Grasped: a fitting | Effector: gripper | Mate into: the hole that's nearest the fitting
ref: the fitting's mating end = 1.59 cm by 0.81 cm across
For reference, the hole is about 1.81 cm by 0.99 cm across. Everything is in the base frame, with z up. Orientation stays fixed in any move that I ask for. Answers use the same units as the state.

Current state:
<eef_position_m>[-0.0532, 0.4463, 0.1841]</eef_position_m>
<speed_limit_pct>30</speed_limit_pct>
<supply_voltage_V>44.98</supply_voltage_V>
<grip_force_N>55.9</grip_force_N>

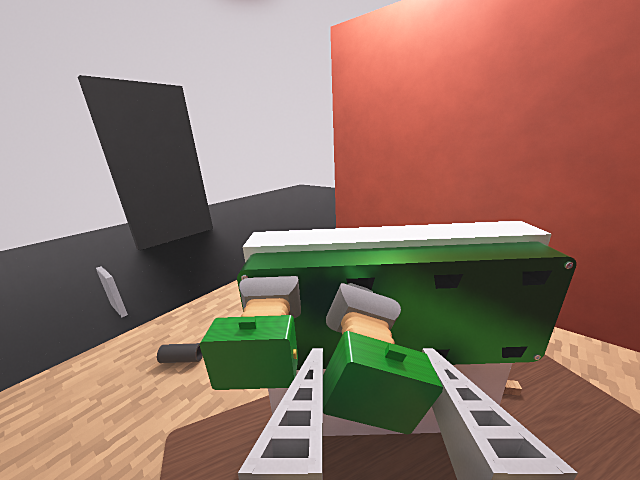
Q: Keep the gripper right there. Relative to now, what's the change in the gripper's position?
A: [0.0000, 0.0000, 0.0000]
